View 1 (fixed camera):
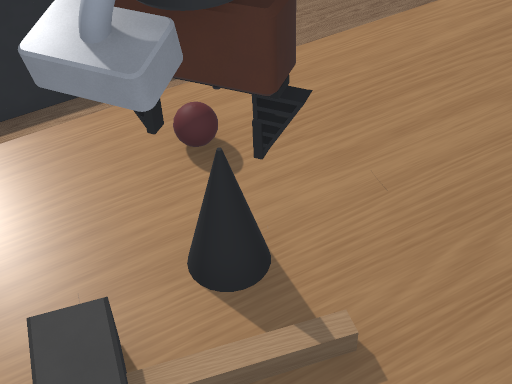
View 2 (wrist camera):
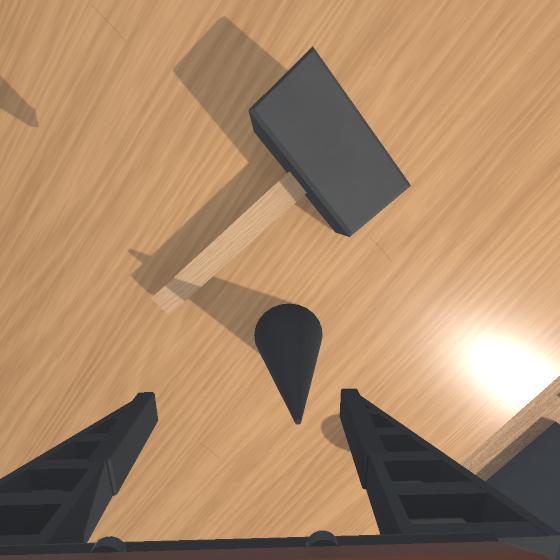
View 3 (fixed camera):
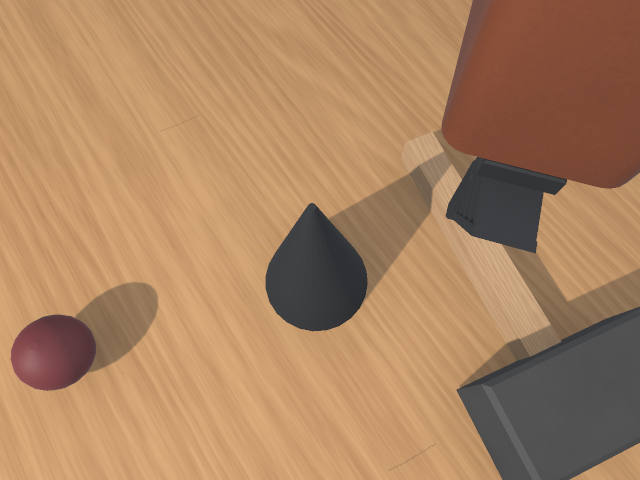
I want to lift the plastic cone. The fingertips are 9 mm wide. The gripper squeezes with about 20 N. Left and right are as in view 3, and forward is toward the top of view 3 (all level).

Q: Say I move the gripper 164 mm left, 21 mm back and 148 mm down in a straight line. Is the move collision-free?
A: Yes
